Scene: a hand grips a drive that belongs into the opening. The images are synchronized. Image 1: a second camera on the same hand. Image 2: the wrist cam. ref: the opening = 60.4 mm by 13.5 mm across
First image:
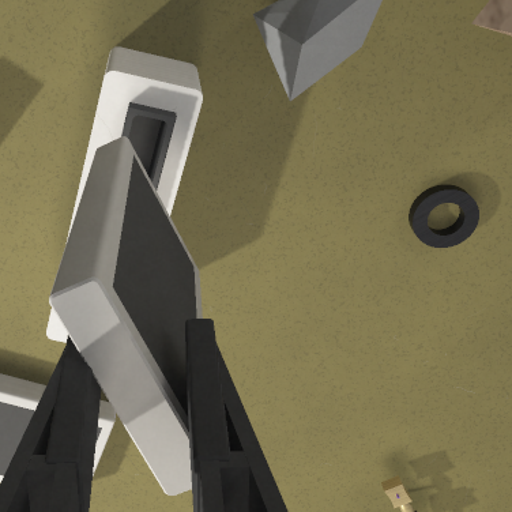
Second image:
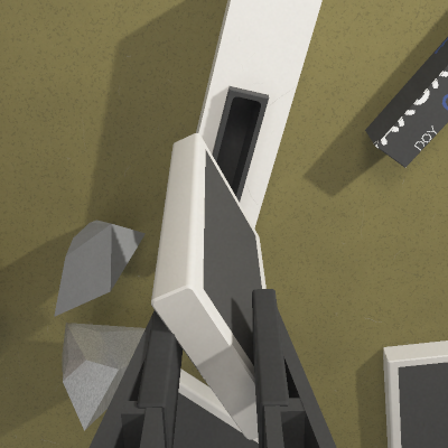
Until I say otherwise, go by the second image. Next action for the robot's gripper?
Tilt the drive's rear end 3 degrees towards the camera, pivoting on its tip. Turn it 40 degrees clockwise, as seen from its rear end. Shift the drive 6 mm right and 4 mm towards the camera. Then slide it straight in.
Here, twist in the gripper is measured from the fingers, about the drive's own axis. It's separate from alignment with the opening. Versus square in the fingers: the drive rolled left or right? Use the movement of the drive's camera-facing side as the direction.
left
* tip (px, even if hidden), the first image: [148, 213]
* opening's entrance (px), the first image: [133, 187]
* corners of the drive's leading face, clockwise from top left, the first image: [96, 149], [125, 136], [198, 273], [170, 285]
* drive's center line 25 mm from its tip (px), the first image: [146, 247]
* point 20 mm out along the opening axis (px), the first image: [131, 212]
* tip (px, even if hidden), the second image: [217, 193]
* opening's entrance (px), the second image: [232, 158]
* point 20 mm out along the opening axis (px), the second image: [232, 177]
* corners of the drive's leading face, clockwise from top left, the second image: [173, 144], [197, 132], [258, 238], [236, 248]
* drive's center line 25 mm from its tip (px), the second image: [218, 227]
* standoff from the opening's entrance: 27 mm
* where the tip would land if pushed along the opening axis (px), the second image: [218, 165]
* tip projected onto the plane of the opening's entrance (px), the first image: [149, 178]
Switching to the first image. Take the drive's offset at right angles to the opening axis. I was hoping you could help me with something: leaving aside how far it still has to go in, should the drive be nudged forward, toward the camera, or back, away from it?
back
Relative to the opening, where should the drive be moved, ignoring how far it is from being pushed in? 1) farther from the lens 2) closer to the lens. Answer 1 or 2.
1
